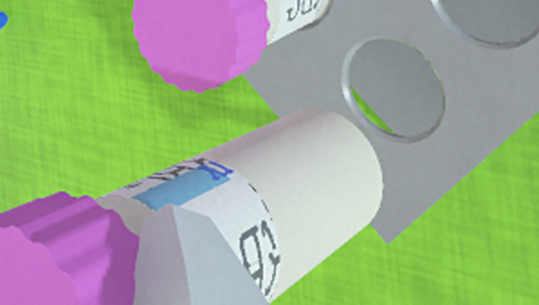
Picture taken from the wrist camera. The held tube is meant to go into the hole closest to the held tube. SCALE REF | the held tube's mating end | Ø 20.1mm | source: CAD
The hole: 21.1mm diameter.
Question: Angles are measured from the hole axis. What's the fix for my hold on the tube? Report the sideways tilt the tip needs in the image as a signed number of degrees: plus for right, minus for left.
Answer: 2°

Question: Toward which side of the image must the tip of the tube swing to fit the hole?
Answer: Right

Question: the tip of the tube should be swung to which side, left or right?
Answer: right

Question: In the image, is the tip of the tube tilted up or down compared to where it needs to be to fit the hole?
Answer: down

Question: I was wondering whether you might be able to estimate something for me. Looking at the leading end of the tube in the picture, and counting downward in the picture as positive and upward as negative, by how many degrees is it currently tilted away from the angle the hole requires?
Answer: +8°

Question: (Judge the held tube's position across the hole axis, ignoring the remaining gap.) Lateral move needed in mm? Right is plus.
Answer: -6 mm
